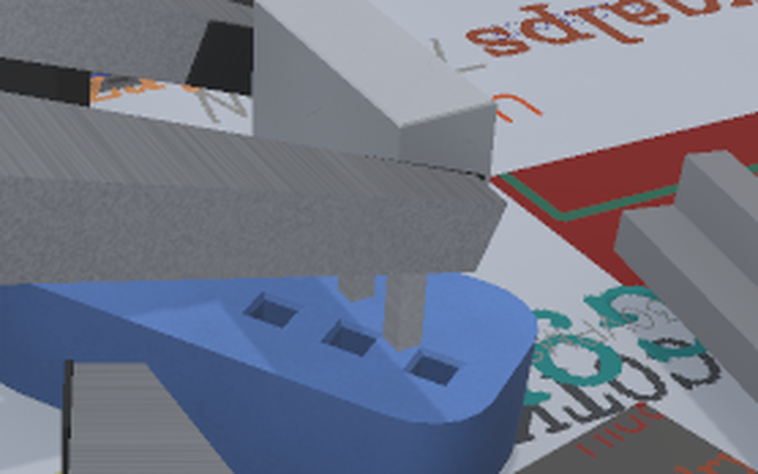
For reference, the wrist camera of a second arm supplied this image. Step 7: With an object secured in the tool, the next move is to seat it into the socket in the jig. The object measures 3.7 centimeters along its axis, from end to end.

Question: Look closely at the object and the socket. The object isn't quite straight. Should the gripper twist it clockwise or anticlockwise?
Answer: anticlockwise
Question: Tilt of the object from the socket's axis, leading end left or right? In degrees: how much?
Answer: right, 4 degrees
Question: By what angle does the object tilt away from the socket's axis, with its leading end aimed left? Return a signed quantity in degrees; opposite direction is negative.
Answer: -4
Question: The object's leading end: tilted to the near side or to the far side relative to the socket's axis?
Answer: far side
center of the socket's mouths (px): (352, 337)
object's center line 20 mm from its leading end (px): (362, 164)
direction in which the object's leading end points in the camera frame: [0.03, 0.84, 0.54]
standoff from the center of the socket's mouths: 8.2 mm
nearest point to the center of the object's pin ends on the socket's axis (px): (359, 288)
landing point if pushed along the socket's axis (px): (348, 342)
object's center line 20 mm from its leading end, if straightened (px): (373, 163)
